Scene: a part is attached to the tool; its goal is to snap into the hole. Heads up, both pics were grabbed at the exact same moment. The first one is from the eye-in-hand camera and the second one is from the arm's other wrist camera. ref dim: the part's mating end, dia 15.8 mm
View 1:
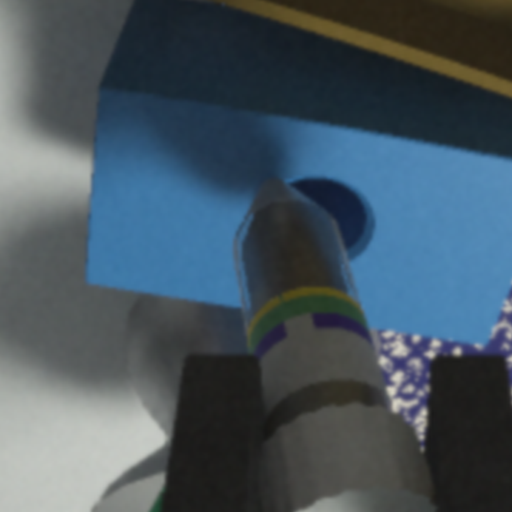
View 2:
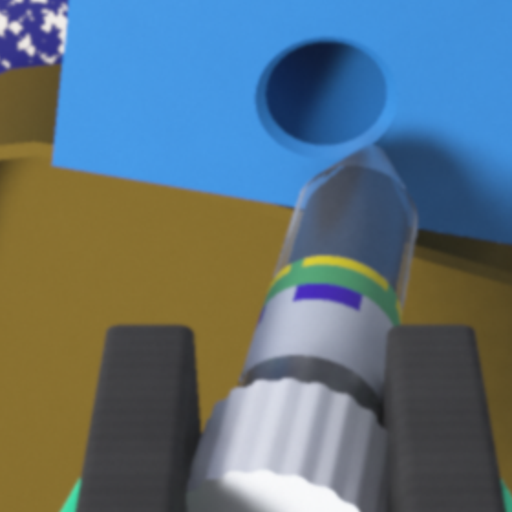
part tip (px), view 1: [273, 188]
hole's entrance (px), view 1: [315, 224]
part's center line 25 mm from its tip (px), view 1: [298, 294]
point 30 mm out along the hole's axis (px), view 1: [310, 355]
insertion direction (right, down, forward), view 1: [0.00, -0.66, 0.75]
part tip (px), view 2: [371, 156]
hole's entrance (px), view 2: [326, 100]
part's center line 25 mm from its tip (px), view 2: [343, 268]
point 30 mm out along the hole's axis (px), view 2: [332, 238]
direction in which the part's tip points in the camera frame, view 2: [0.19, -0.61, 0.77]
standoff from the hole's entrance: 1.5 mm
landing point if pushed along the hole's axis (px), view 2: [370, 150]
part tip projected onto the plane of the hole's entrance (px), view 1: [273, 182]
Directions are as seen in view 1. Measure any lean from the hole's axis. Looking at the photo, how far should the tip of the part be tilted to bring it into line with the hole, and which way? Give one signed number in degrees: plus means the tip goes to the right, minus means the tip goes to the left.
11°
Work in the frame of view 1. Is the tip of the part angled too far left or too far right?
Too far left
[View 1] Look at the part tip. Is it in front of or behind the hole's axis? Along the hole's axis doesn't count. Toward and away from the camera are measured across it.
in front
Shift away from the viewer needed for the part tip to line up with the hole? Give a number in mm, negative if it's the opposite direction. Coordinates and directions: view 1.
7.6
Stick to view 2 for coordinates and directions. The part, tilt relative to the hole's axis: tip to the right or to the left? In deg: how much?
11° right
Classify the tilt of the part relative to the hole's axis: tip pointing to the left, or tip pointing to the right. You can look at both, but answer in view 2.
right
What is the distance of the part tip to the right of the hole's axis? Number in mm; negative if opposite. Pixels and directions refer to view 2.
5.6
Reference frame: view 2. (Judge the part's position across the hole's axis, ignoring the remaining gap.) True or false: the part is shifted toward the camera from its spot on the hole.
False
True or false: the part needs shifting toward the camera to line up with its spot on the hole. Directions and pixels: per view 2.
True
